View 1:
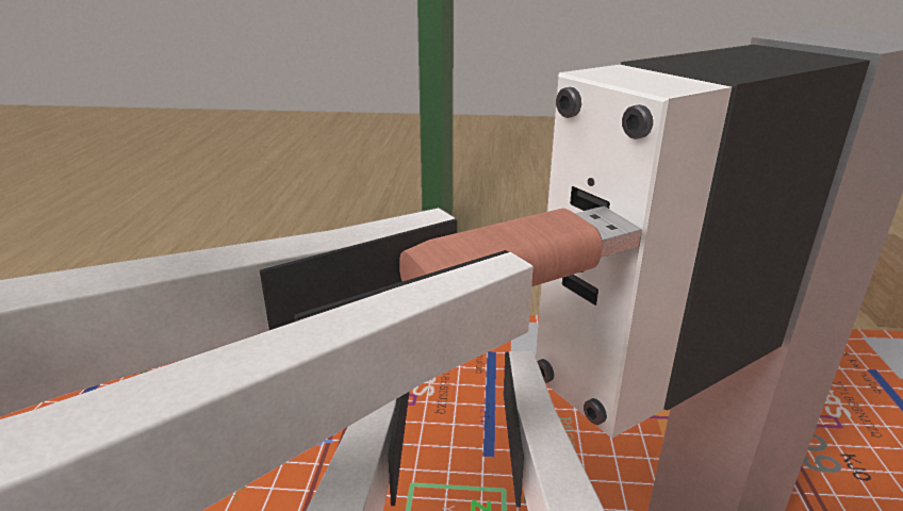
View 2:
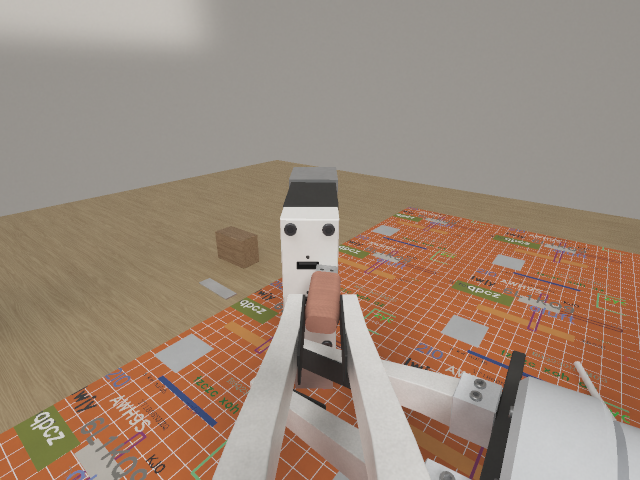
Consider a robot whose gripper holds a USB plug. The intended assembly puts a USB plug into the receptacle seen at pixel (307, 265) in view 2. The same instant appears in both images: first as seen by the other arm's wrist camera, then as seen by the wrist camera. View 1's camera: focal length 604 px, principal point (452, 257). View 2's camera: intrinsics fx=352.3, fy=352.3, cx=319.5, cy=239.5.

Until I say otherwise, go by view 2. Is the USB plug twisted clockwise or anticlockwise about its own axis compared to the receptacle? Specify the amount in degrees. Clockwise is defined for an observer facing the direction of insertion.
4.6 degrees clockwise

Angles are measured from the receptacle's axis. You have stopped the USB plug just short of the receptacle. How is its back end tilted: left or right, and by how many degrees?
Left, 3.4°

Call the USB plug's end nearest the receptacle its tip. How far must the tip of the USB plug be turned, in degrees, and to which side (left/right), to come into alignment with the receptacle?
3.4 degrees, left

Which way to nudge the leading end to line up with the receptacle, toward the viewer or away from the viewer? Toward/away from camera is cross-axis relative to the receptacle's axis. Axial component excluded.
Toward

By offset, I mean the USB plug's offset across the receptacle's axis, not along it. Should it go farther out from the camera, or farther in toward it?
Farther in toward the camera, 1.3 mm.

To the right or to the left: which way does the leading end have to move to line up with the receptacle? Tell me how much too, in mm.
10.6 mm left

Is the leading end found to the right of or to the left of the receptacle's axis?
Right

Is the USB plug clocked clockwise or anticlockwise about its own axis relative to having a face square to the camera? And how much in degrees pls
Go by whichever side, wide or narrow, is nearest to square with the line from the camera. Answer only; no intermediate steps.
0.2 degrees anticlockwise

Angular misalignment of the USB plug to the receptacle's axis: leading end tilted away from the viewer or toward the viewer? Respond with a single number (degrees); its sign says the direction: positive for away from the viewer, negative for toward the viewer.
0.0
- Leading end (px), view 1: (621, 225)
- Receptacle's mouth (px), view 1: (589, 203)
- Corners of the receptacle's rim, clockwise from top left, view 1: (571, 185), (610, 201), (607, 222), (569, 204)
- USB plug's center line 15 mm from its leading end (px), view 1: (567, 240)
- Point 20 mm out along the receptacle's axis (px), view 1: (521, 222)
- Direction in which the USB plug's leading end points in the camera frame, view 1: [0.87, -0.22, 0.44]
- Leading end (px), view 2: (327, 268)
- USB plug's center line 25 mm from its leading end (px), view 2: (324, 292)
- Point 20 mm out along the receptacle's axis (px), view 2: (306, 284)
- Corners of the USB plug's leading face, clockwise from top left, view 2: (316, 263), (338, 266), (337, 273), (315, 271)
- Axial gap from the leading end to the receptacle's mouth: 0.5 mm
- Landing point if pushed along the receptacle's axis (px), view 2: (327, 268)
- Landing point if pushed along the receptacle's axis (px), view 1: (622, 225)
